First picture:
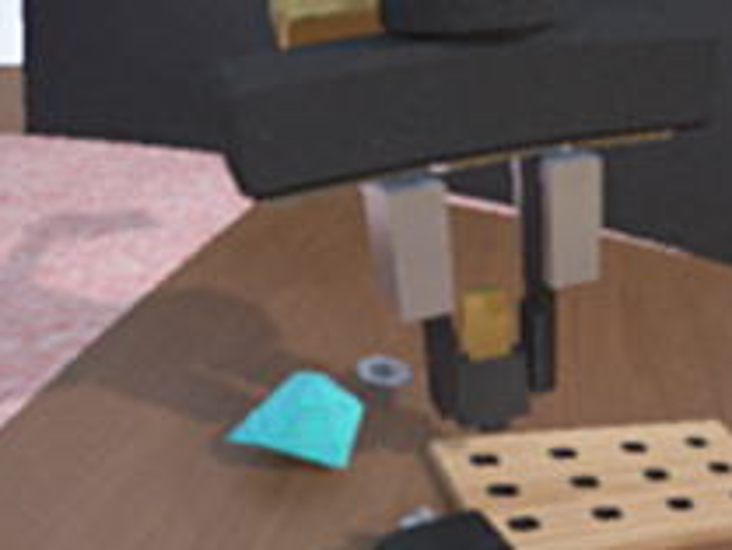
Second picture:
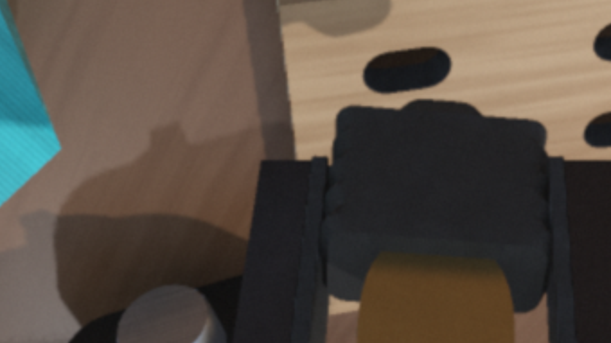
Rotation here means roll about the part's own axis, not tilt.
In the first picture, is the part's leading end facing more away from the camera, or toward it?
away
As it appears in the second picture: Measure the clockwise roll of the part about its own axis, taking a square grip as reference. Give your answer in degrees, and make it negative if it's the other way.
6
